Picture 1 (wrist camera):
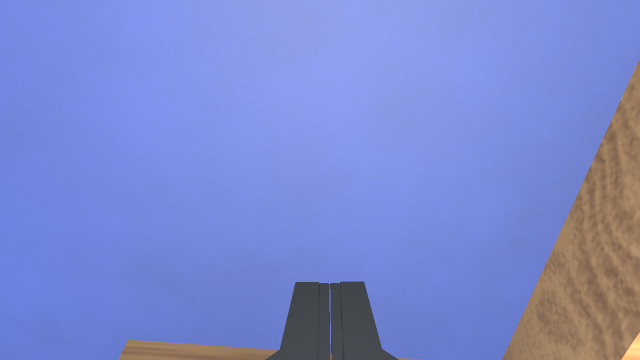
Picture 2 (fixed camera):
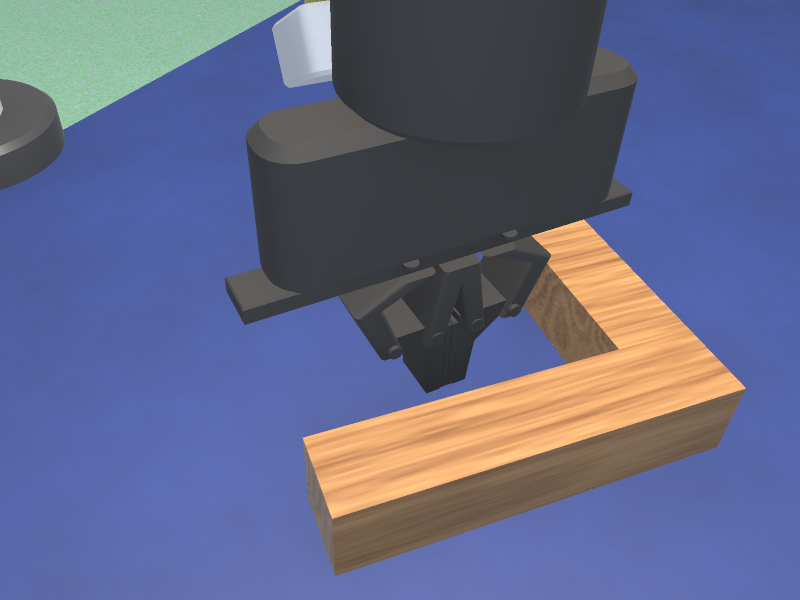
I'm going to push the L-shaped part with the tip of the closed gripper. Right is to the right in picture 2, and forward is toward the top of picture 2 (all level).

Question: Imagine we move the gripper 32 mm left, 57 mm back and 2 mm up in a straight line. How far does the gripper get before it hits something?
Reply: About 25 mm
